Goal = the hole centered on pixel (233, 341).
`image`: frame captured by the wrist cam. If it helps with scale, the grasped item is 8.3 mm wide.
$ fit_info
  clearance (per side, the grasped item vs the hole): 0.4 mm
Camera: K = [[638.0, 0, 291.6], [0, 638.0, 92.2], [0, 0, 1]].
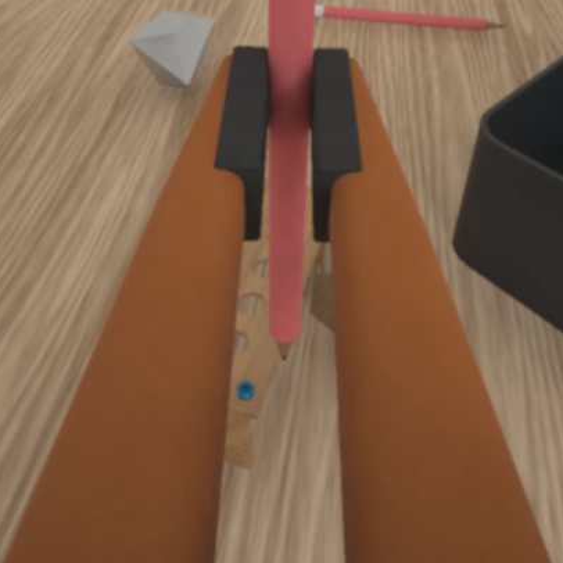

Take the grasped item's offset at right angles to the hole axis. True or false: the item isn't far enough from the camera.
True

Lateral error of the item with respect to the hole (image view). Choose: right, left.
Right

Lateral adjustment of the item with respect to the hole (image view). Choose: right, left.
Left

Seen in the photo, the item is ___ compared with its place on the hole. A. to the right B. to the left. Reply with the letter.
A
